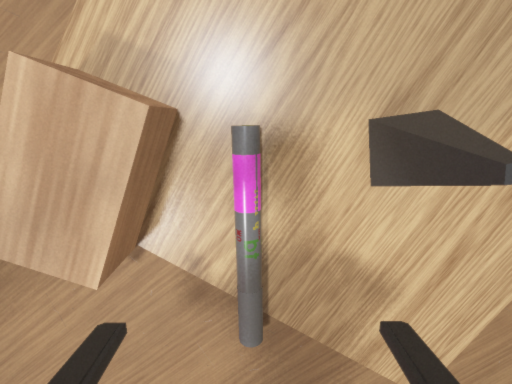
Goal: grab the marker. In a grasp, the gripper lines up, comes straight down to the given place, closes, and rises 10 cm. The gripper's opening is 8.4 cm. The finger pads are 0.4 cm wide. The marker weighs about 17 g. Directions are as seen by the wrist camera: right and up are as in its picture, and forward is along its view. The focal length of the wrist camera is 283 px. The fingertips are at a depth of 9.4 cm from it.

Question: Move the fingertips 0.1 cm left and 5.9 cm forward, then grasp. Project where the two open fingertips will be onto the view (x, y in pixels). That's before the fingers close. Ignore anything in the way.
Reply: [174, 274] and [329, 274]

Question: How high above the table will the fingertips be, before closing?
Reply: 3.1 cm

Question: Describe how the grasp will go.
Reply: The fingers miss it, and close on air.
